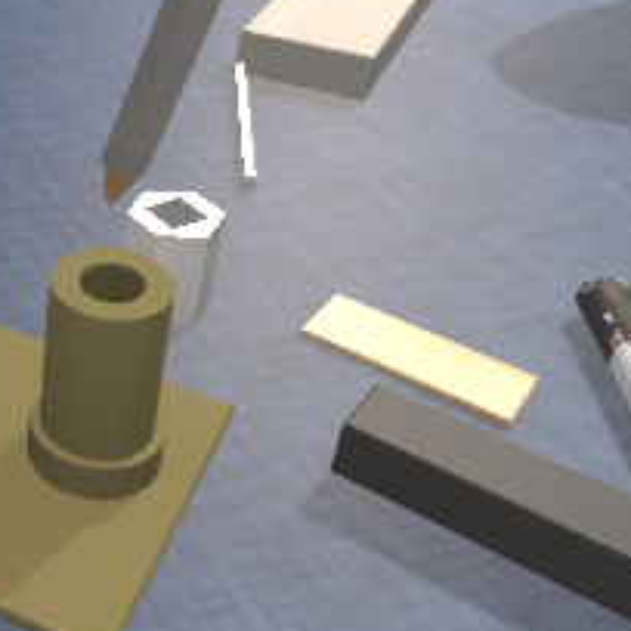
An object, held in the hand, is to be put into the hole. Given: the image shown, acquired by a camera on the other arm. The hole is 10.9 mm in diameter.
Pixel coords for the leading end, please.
(105, 209)

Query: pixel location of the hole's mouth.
(111, 282)

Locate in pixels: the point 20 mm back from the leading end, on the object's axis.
(142, 120)

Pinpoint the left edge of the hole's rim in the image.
(79, 278)

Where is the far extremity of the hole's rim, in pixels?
(113, 264)

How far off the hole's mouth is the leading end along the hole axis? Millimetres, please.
11.4 mm

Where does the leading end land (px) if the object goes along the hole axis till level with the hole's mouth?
(100, 264)

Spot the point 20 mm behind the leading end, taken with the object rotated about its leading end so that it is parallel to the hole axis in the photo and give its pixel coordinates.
(116, 102)

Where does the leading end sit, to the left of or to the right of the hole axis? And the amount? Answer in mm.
2.3 mm left

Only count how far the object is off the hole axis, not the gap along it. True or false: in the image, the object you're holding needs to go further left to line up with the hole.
False

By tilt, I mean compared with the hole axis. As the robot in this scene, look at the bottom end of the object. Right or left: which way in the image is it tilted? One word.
left

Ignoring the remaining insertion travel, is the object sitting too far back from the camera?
Yes.

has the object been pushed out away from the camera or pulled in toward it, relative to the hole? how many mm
pushed out away from the camera, 4.8 mm

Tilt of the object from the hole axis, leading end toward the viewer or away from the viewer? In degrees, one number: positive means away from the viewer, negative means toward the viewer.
11
